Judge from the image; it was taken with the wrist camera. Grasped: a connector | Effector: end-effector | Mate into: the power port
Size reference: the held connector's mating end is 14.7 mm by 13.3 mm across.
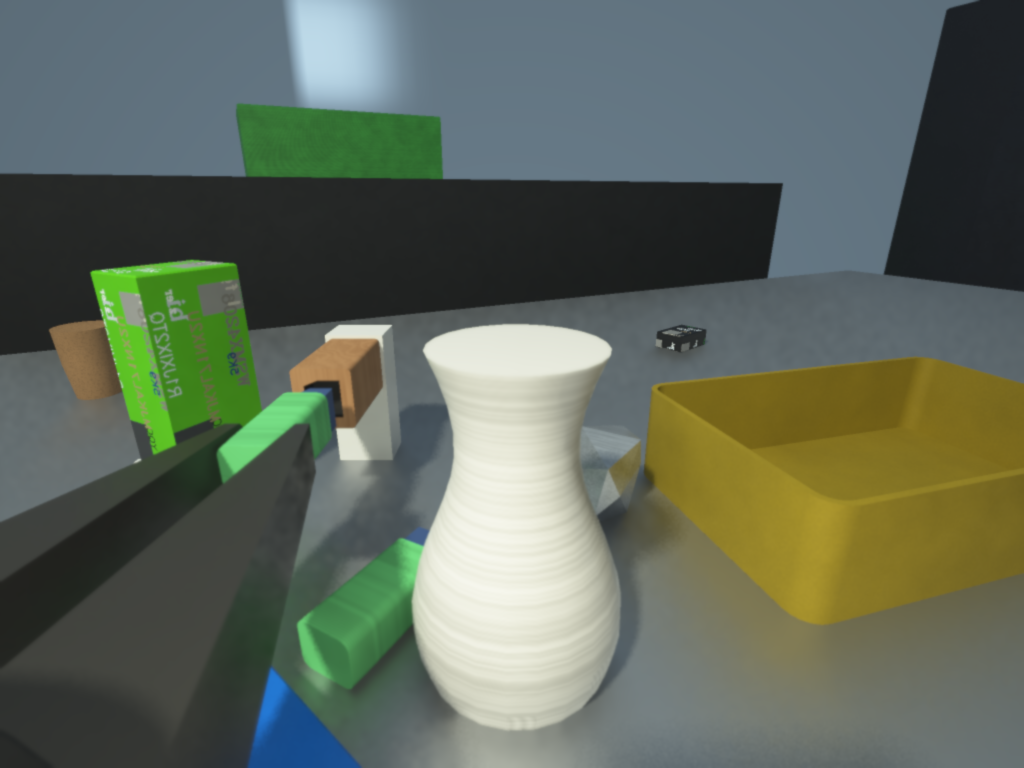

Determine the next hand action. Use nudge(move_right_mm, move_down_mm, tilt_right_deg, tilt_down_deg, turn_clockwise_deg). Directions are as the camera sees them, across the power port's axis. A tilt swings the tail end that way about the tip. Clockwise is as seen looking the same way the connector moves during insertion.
nudge(0.0, -0.1, 0, 0, 0)
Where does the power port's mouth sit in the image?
(323, 399)
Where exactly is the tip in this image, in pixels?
(316, 407)
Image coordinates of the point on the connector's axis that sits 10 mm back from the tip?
(305, 418)
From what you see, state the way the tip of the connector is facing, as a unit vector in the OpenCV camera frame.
[0.01, -0.34, 0.94]
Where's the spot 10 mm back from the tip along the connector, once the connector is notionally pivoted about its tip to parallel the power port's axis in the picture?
(305, 418)
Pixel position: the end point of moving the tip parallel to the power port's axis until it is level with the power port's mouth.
(323, 399)
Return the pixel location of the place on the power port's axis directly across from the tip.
(316, 407)
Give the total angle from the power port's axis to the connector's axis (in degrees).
0
